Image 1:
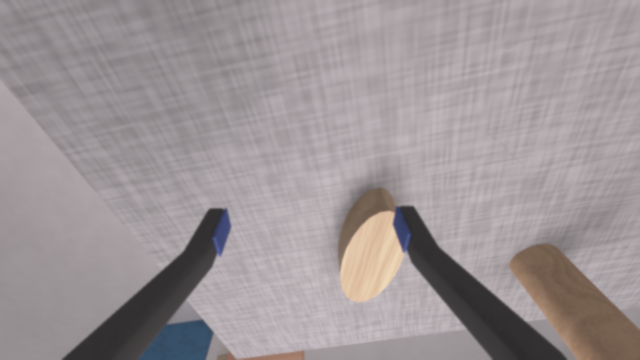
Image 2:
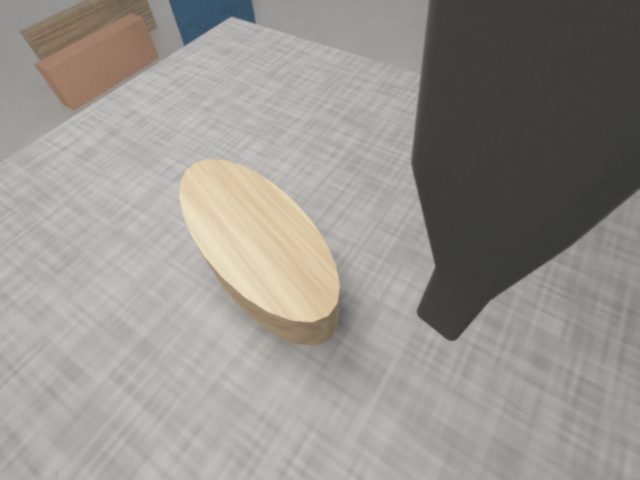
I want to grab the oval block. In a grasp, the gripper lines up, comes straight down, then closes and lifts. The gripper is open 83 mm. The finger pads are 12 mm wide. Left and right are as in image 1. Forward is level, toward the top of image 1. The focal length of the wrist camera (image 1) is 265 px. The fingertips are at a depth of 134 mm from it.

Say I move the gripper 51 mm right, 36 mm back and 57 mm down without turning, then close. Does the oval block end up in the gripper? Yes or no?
No

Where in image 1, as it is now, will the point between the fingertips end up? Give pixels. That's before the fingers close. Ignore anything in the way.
(379, 200)

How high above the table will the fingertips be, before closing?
16 mm
